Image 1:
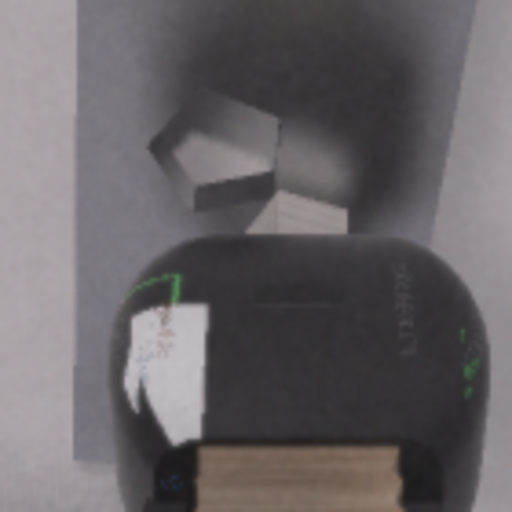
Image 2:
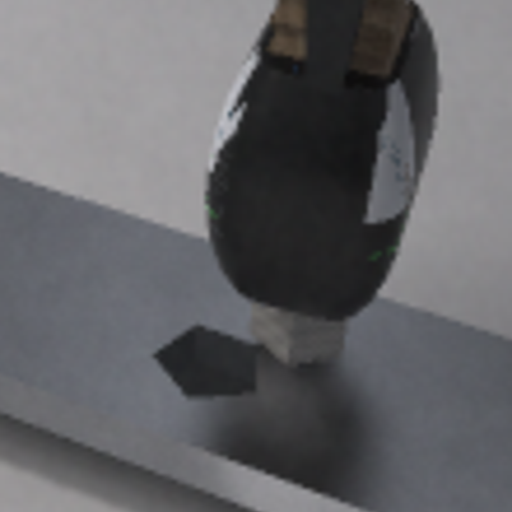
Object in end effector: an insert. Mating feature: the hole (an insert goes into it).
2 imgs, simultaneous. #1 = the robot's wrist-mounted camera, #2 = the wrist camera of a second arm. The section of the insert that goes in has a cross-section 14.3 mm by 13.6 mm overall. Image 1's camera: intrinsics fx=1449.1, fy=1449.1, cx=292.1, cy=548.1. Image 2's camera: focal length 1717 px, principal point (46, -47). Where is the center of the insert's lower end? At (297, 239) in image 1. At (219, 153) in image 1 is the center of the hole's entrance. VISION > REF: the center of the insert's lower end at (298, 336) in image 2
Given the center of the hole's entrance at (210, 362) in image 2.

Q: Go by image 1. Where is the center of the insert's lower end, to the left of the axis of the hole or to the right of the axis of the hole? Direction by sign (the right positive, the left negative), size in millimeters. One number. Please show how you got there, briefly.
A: Tip at (297, 239), hole at (219, 153)
Gap along the axis ≈ 1.2 mm
Pushed straight in, it lands at (297, 234)
Its miss has a component of 81.2 px to the right
Scale that way ≈ 8.08 px/mm
Offset = 81.2 / 8.08 = 10.0 mm
Answer: 10.0

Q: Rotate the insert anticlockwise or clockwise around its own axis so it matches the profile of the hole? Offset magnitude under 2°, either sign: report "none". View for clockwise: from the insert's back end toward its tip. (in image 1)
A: Clockwise

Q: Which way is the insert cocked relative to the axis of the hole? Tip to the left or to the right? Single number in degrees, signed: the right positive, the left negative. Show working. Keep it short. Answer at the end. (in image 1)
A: Tip at (297, 239)
50 mm back along its center line: (298, 491)
If it were straight, that would be at (298, 491)
The difference has a component of 0.0 px to the right
At about 10.01 px/mm, that's 0.0 / 10.01 = 0.0 mm
Its back end leans asin(0.0 / 50) = 0° that way
Answer: 0

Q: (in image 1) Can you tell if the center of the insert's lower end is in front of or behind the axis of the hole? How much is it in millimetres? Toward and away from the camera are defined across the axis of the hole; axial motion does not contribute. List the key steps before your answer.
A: Image 1: tip at (297, 239), hole at (219, 153)
Image 2: tip at (298, 336), hole at (210, 362)
Let g be the gap along the axis, d the offset away from image 1's camera, and s the offset to the right in image 1
s ≈ 10.1 mm
In image 1 it looks 9.3 mm out along the axis: 0.45 g + 0.89 d - 0.06 s = 9.3
In image 2 it looks 5.6 mm out along the axis: 0.76 g - 0.16 d + 0.63 s = 5.6
Solving: g = 1.2 mm, d = 10.5 mm
Answer: Behind, 10.5 mm

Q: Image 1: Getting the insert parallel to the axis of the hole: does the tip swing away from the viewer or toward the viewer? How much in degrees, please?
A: 0°
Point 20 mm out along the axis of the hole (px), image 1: (212, 236)
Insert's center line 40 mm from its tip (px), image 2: (329, 114)
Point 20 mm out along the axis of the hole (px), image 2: (222, 255)
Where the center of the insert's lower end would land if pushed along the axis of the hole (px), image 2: (297, 342)

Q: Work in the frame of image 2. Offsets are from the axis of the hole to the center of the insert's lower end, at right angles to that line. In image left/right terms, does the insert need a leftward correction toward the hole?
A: Yes

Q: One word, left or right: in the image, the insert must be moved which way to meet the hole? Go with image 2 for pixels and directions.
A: left
